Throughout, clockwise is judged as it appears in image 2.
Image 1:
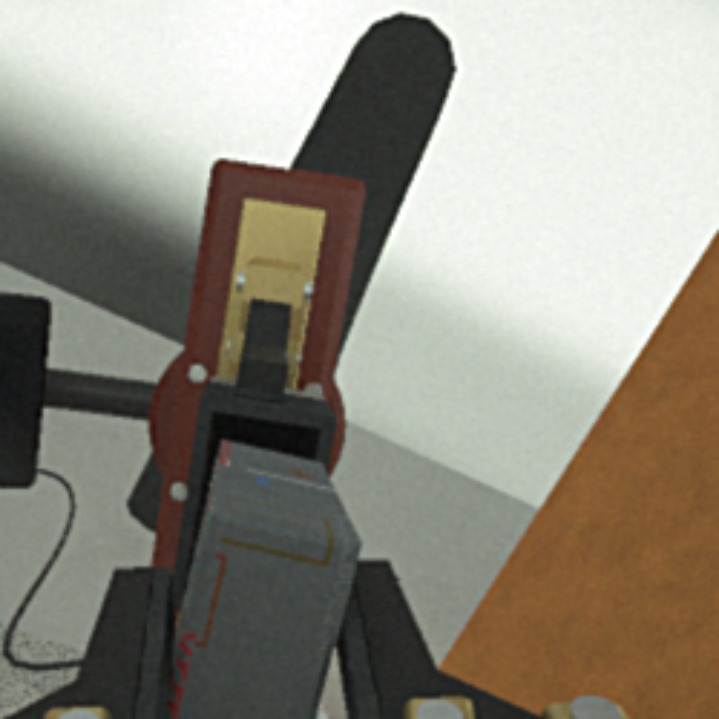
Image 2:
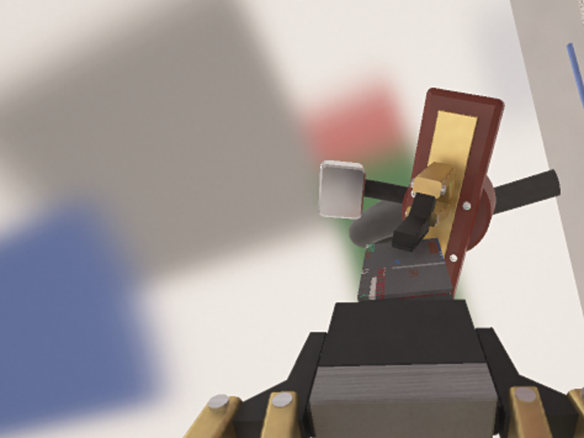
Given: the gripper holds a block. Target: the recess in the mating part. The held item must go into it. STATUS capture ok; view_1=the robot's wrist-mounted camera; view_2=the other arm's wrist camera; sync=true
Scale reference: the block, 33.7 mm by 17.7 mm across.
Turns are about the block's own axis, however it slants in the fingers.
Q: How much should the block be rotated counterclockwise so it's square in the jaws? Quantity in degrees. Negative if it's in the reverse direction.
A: -16
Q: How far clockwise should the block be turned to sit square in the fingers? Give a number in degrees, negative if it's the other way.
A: +16
